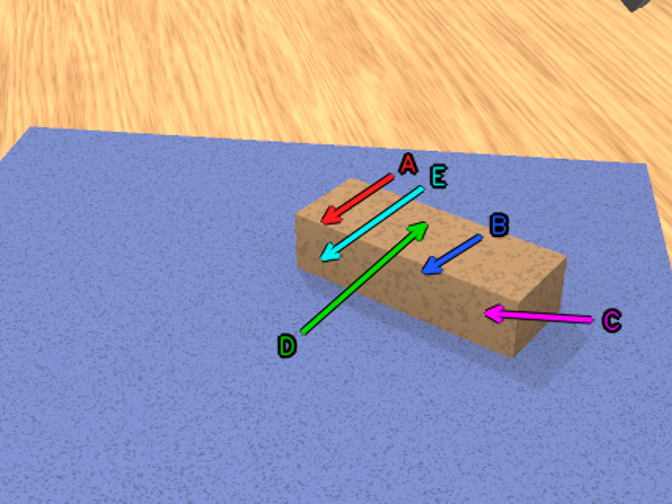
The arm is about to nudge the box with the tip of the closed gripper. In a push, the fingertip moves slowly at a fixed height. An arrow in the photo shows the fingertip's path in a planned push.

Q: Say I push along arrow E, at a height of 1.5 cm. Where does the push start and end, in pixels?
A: From (421, 188) to (324, 257)

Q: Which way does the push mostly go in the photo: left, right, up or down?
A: left

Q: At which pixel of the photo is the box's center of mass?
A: (426, 261)

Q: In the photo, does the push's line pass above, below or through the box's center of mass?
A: Above it

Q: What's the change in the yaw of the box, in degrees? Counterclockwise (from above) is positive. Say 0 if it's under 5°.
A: 47
